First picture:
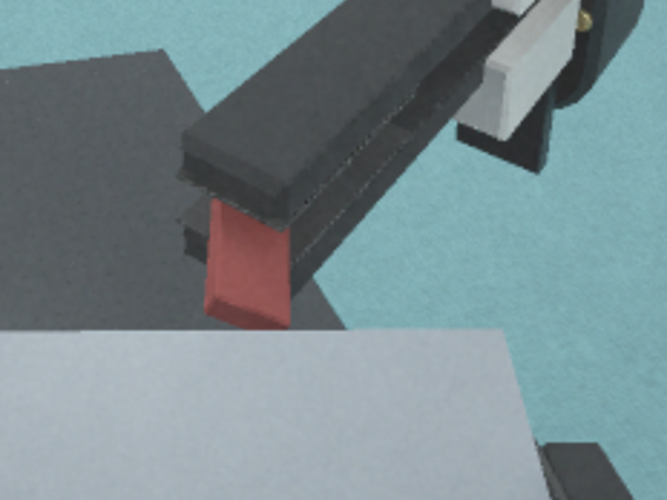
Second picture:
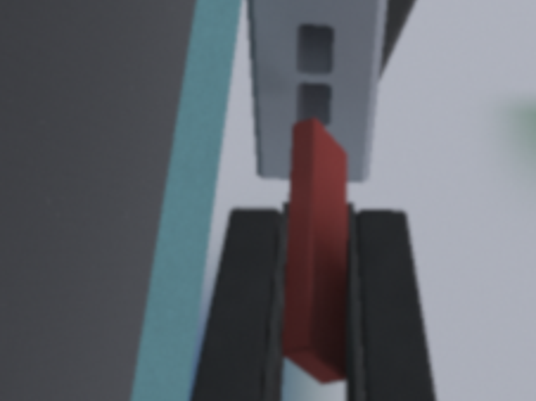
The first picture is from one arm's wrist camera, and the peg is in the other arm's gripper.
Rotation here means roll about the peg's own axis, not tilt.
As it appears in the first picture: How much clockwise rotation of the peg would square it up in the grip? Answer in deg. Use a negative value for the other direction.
-27
